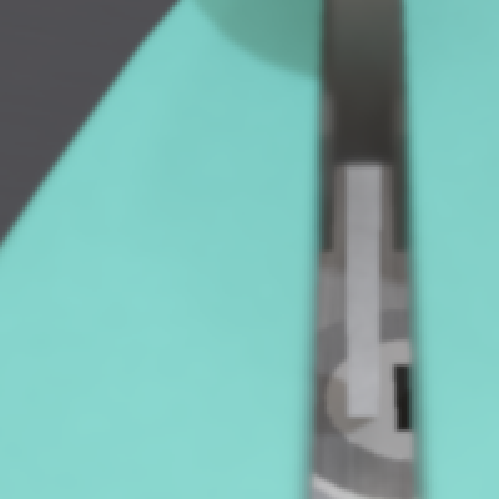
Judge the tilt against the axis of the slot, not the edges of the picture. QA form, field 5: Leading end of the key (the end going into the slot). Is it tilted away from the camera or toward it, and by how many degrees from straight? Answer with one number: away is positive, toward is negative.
16°
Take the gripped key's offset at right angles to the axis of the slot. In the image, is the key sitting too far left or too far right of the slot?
Left
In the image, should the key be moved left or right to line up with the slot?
Right
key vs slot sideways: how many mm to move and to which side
3.5 mm, right
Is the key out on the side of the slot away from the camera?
No
